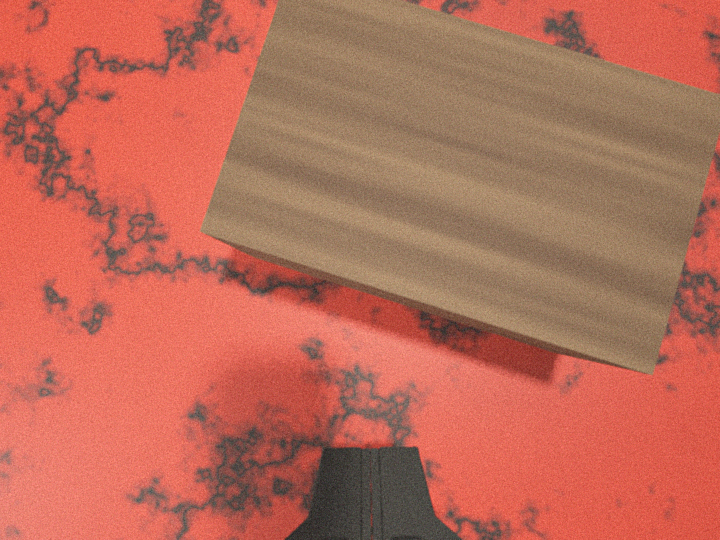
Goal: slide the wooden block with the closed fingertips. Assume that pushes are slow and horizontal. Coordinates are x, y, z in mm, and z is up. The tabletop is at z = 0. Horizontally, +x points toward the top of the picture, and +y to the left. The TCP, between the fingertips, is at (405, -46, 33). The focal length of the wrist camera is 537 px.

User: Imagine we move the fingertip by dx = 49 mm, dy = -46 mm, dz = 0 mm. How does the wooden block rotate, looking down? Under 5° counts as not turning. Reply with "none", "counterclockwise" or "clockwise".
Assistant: counterclockwise

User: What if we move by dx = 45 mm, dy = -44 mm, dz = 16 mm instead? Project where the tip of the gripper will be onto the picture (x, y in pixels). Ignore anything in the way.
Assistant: (560, 282)

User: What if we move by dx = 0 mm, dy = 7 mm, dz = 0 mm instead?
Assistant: (344, 461)
